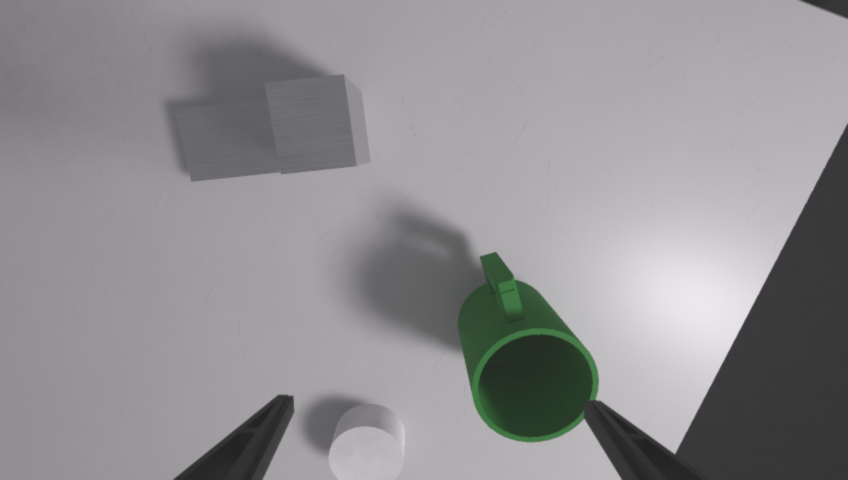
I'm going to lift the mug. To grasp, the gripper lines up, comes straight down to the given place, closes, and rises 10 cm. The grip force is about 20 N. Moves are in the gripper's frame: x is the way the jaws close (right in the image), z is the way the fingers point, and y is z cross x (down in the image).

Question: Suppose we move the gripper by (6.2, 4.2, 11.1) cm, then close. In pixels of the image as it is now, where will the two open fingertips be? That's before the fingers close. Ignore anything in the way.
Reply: (450, 355) and (603, 358)

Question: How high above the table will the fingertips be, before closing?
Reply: 6.4 cm

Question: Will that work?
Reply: Yes

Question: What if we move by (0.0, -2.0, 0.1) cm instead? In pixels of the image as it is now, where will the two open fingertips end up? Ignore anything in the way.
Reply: (292, 347) and (590, 353)

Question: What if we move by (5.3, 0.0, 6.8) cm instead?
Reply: (443, 321) and (634, 325)

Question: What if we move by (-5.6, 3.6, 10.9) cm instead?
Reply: (257, 345) and (415, 348)

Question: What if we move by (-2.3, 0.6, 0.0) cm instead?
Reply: (225, 417) and (513, 421)

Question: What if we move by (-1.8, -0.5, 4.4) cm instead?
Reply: (281, 329) and (503, 334)

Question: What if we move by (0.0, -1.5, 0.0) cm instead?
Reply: (292, 361) and (589, 367)

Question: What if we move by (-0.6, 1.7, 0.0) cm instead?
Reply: (277, 448) and (559, 452)
